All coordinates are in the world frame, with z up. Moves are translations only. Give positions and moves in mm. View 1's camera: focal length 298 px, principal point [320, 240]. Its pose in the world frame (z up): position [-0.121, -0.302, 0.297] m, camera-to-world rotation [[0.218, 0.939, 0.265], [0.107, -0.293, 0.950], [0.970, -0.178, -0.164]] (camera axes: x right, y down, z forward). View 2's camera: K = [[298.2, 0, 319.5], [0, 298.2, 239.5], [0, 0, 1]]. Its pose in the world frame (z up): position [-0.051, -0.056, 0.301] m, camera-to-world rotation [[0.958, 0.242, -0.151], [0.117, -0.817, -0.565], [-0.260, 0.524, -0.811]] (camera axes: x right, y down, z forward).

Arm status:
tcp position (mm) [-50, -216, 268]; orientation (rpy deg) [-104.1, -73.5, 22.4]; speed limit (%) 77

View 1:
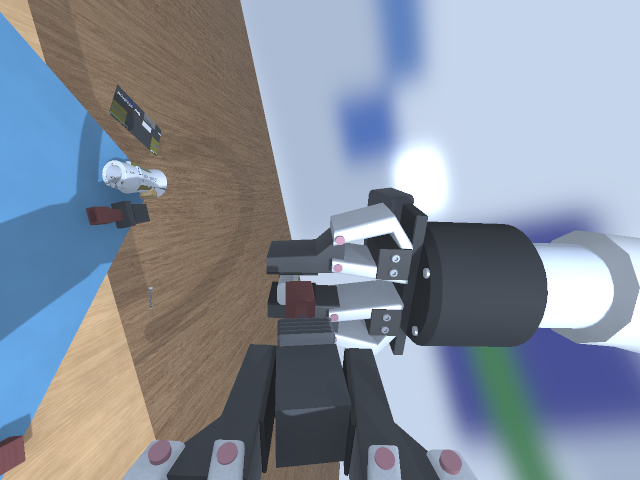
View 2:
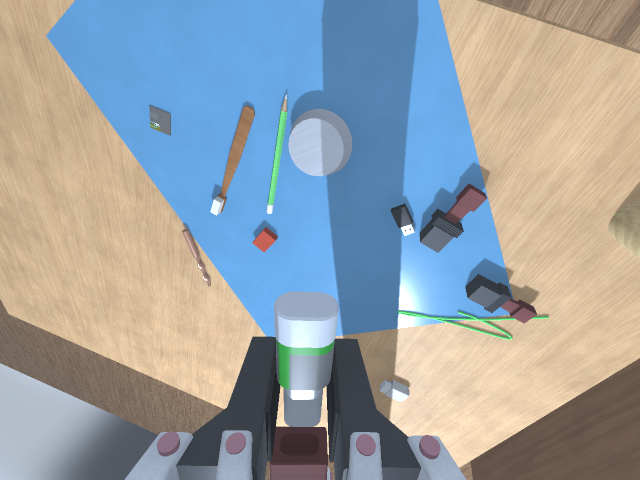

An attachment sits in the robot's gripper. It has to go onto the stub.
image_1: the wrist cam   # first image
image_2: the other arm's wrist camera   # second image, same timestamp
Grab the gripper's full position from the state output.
[-50, -216, 268]
